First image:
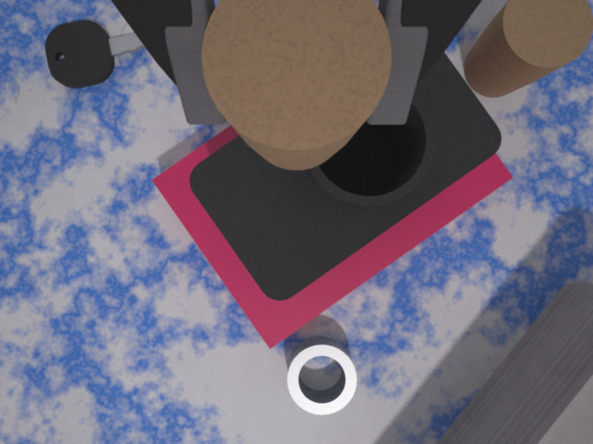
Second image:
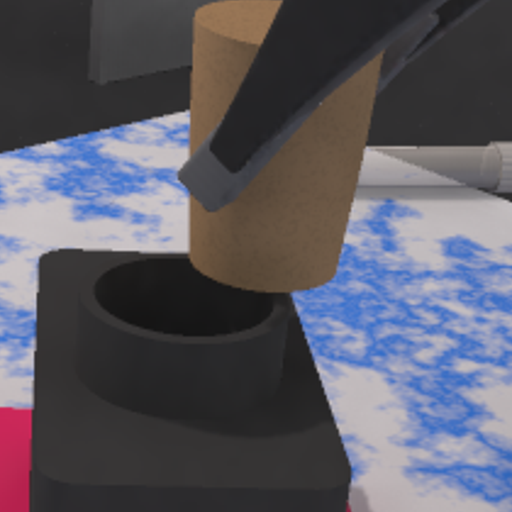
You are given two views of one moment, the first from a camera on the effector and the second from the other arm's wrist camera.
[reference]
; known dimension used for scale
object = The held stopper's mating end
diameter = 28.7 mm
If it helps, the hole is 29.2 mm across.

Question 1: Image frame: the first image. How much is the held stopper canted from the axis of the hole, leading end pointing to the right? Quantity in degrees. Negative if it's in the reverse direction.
0
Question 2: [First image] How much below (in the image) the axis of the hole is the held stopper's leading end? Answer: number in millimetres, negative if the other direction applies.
-5
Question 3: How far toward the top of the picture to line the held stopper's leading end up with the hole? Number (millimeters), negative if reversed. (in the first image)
-5
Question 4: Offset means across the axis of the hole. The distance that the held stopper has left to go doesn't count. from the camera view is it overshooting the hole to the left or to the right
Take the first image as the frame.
to the left
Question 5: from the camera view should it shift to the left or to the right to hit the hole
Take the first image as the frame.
to the right
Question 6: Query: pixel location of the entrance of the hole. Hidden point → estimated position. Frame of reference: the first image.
(369, 139)
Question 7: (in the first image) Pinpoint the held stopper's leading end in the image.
(296, 121)
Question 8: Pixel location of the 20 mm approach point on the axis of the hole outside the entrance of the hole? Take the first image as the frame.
(385, 119)
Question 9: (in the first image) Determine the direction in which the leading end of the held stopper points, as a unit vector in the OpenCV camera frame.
[0.00, 0.02, 1.00]
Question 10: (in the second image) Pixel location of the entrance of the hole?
(184, 295)
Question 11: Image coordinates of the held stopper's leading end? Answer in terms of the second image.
(262, 260)
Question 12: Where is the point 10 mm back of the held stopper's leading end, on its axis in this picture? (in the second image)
(269, 205)
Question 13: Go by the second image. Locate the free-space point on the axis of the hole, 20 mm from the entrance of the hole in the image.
(195, 178)
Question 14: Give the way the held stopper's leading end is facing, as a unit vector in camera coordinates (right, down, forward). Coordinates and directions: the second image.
[-0.09, 0.90, 0.43]
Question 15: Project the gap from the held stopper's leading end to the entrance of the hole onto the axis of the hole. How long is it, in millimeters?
1 mm
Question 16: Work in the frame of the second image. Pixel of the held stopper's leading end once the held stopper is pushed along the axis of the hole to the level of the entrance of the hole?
(262, 266)
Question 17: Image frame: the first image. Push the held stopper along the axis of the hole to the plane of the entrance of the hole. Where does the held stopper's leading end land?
(296, 122)
